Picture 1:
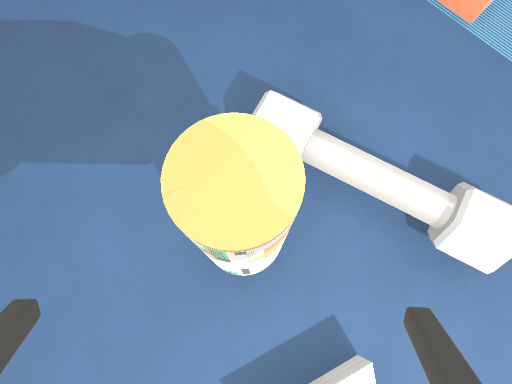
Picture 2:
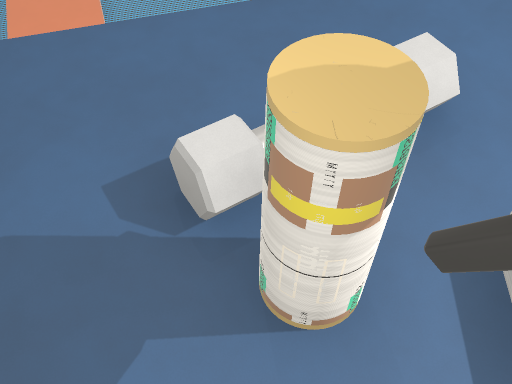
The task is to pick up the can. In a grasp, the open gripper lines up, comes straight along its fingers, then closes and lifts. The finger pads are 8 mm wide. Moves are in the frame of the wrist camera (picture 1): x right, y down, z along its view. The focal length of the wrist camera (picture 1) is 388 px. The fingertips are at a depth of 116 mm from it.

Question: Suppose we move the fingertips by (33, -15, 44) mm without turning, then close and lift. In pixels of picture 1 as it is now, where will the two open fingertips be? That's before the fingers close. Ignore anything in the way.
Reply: (178, 240) and (444, 245)

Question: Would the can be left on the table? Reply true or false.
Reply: true
